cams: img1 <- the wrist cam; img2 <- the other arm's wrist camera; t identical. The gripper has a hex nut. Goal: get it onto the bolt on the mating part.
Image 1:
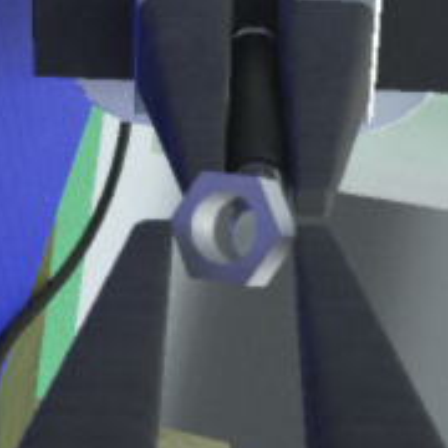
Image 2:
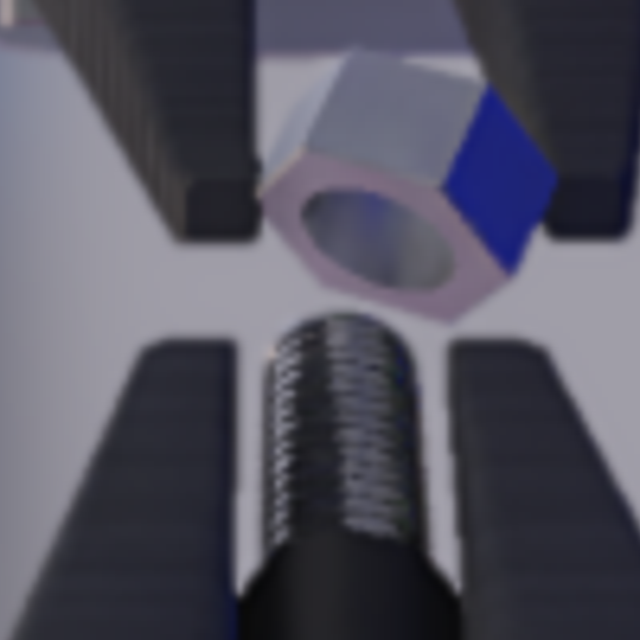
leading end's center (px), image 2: [378, 240]
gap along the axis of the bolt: 6.5 mm
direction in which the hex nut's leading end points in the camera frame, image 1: [0.40, 0.18, 0.90]
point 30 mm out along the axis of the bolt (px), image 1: [261, 351]
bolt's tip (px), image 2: [340, 372]
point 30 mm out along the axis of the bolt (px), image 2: [331, 77]
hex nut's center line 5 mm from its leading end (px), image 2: [412, 165]
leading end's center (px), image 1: [244, 230]
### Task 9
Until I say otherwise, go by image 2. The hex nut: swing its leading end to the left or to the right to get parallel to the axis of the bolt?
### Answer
right
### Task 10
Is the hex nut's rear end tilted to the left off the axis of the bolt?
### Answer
no
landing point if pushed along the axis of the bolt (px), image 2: [382, 311]
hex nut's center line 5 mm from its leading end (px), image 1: [229, 228]
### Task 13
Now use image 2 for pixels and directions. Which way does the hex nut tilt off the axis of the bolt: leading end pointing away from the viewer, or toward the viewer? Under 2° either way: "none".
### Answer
away
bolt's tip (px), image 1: [258, 236]
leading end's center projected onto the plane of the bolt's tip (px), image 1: [244, 210]
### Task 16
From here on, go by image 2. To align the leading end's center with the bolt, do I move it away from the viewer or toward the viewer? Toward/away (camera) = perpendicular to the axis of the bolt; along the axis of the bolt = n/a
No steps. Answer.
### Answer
away
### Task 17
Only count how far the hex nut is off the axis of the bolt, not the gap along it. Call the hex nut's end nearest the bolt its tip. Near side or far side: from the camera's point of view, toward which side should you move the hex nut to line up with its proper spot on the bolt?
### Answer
Far side
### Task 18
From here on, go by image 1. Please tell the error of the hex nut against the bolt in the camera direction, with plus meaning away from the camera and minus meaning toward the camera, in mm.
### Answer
-3.7 mm
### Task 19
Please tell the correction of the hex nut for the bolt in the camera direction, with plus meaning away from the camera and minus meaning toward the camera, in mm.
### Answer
+3.7 mm
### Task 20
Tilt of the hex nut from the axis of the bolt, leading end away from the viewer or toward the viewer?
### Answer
away
